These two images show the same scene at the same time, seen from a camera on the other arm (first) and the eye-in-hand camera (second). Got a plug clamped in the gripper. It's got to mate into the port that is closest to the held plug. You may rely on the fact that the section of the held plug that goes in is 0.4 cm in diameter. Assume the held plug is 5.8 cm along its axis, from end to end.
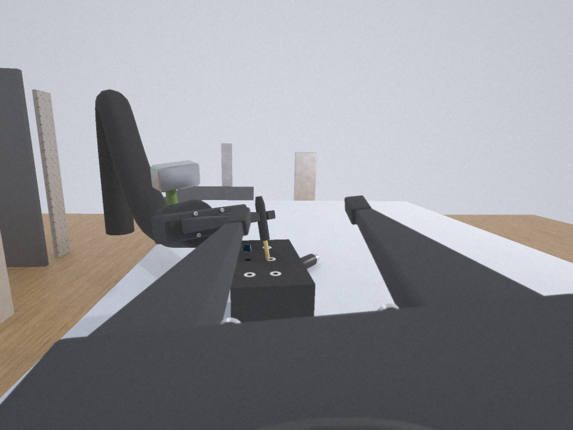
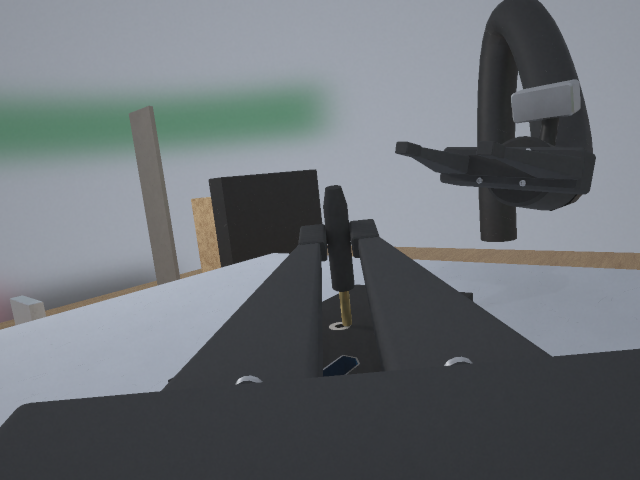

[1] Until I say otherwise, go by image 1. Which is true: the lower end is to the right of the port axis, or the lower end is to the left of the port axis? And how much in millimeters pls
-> 3 mm left
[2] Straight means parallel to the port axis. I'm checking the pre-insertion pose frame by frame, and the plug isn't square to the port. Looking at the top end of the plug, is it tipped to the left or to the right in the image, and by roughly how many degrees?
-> To the left, about 8.9°
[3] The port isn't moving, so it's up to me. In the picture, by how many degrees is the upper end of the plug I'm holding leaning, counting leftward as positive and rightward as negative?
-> 8.9°
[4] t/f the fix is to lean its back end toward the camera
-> true
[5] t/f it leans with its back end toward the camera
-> false
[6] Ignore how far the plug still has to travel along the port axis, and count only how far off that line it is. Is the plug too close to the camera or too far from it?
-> Too close
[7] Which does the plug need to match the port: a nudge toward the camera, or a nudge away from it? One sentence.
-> It needs a nudge away from the camera.
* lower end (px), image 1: (267, 259)
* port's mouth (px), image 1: (270, 259)
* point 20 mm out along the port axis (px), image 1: (271, 238)
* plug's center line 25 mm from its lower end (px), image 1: (263, 232)
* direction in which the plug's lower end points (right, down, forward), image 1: [0.14, 0.99, 0.03]
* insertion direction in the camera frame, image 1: [-0.02, 0.98, 0.21]
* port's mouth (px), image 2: (340, 326)
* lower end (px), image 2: (347, 324)
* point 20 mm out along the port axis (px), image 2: (335, 279)
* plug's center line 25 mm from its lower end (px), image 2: (341, 270)
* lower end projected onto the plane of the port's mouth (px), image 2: (347, 325)
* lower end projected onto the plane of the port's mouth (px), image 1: (267, 259)
